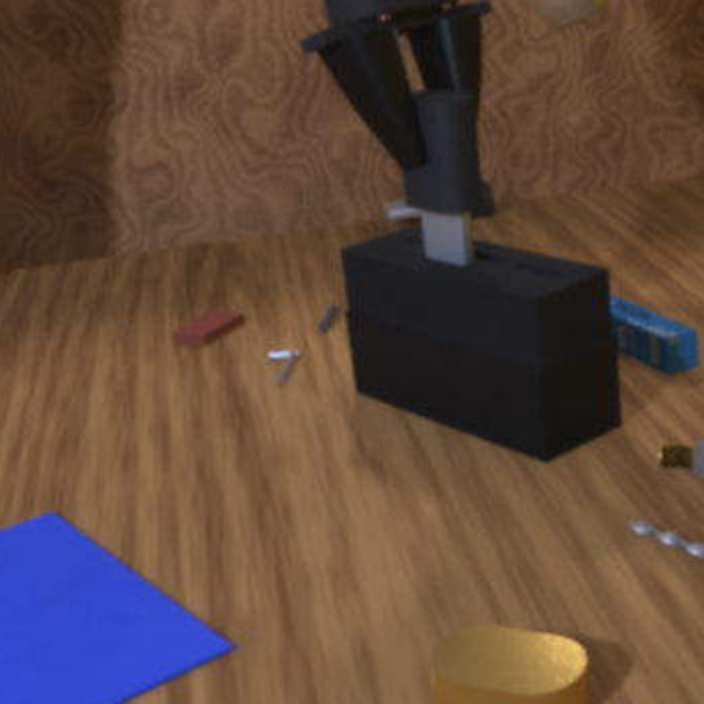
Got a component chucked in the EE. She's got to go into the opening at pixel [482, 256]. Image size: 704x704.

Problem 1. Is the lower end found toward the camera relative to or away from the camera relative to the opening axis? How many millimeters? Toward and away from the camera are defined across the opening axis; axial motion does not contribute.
Unclear from this view: somewhere between 9 mm toward and 5 mm away. I'd look again from closer, or from another side.
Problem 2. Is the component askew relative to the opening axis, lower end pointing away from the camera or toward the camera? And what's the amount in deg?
0°
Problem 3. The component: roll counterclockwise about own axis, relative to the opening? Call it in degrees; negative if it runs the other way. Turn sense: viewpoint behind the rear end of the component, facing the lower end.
0
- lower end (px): [450, 259]
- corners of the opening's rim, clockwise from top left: [455, 253], [467, 249], [510, 259], [497, 263]
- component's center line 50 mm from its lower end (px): [438, 150]
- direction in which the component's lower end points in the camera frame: [0.07, 0.93, 0.36]
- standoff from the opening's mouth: 0 mm
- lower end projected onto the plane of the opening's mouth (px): [450, 259]
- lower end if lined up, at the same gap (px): [482, 256]
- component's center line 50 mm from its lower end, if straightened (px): [438, 150]
